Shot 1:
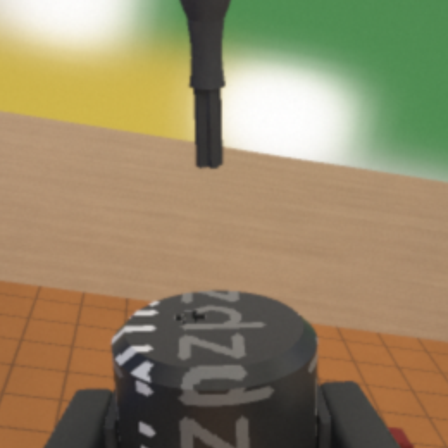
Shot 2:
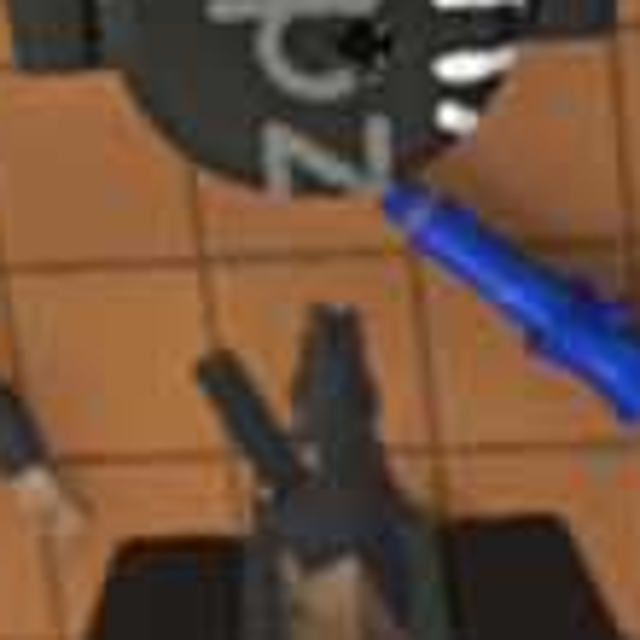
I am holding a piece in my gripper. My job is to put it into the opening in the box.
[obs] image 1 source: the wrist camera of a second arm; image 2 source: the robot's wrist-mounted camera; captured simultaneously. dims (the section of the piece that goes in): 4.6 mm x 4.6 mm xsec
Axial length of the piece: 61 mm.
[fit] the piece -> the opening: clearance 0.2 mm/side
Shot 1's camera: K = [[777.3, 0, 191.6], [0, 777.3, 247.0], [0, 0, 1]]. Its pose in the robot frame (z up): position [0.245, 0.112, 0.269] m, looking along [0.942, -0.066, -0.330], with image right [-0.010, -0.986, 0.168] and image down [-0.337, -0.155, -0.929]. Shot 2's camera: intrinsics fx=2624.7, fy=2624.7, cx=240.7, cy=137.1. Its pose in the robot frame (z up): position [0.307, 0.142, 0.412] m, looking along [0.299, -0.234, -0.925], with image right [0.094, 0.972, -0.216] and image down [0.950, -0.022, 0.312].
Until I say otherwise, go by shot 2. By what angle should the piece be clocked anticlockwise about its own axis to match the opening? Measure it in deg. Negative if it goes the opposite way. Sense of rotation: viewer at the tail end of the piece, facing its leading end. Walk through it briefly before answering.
Across its leading end, its midline runs from (304, 341) to (358, 311)
Matched to the opening, that would run from (299, 328) to (362, 324)
So it's rolled about 26° anticlockwise
So: -26

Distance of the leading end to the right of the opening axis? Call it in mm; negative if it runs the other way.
-4.6

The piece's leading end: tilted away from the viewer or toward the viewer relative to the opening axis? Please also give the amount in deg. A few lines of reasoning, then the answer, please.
If it were straight, the piece would be seen about 22° from end-on
It's seen about 21° from end-on
Its tail end leans 22 - 21 = 1° toward the viewer, so its leading end points away from the viewer
So: 1 degree away

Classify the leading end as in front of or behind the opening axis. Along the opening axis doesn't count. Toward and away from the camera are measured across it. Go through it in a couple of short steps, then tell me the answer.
Shot 2: leading end at (331, 326), opening at (364, 47)
Shot 1: leading end at (209, 165), opening at (190, 316)
Let g be the gap along the axis, d the offset away from shot 2's camera, and s the offset to the right in shot 2
s ≈ -4.6 mm
In shot 2 it looks 20.0 mm out along the axis: 0.27 g + 0.96 d + 0.04 s = 20.0
In shot 1 it looks 26.2 mm out along the axis: 0.91 g + 0.42 d = 26.2
Solving: g = 21.9 mm, d = 14.9 mm
So: Behind
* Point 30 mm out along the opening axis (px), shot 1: (181, 139)
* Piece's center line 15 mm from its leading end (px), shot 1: (207, 79)
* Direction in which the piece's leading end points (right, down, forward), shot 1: [0.04, 0.93, 0.35]
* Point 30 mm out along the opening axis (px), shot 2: (380, 164)
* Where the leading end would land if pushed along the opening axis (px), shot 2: (324, 226)
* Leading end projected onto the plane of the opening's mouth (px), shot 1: (213, 282)
